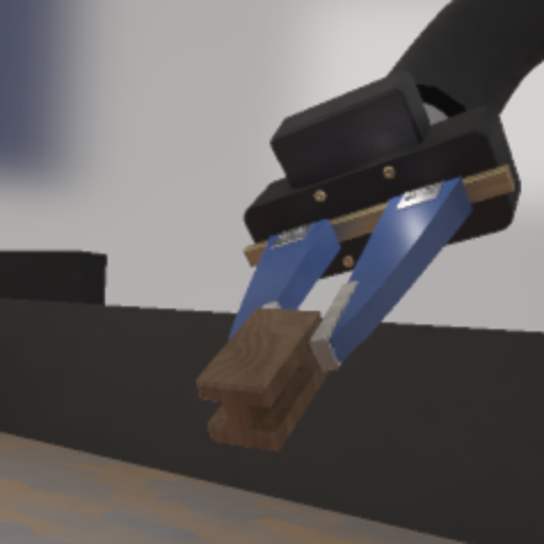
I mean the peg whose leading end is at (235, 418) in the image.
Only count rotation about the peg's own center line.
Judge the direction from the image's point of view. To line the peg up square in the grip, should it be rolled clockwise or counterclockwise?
counterclockwise

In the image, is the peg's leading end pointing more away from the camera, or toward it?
toward
